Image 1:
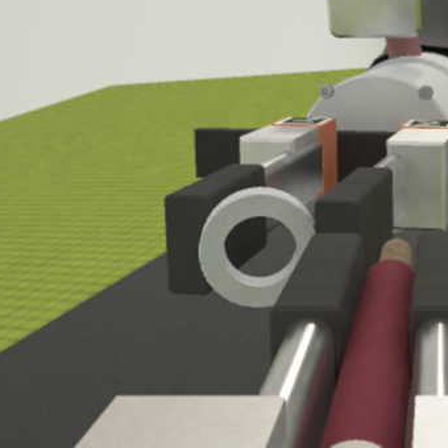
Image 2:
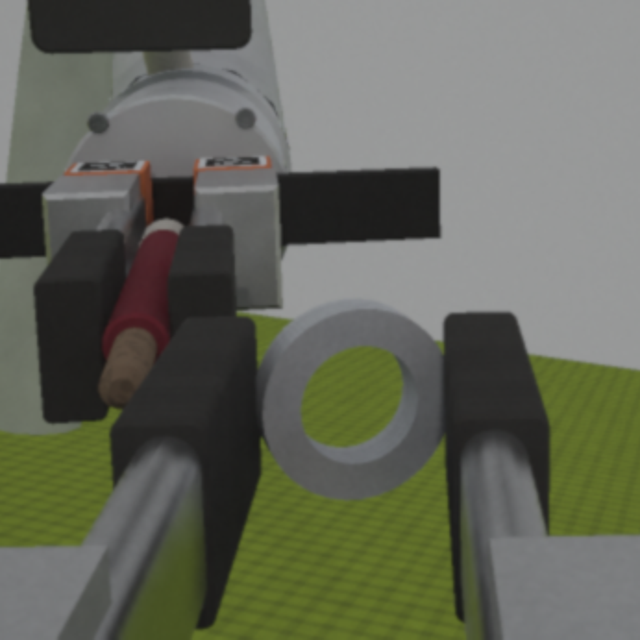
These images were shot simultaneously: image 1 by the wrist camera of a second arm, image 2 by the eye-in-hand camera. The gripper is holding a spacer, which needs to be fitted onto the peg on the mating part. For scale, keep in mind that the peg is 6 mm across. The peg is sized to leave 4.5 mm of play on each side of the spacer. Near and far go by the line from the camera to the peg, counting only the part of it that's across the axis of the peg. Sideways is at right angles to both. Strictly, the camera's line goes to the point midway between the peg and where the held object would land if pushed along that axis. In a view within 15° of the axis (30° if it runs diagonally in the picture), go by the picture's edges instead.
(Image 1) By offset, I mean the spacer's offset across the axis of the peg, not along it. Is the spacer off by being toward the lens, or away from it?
Away from the lens, 12.6 mm.

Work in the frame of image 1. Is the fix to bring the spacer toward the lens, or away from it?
Toward the lens, 12.6 mm.

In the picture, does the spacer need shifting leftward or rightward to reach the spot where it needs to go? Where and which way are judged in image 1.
It needs shifting rightward.

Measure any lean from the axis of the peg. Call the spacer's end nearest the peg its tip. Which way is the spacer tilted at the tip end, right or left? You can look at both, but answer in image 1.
Right

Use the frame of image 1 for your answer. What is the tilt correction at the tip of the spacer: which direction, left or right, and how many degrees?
Left, 10°
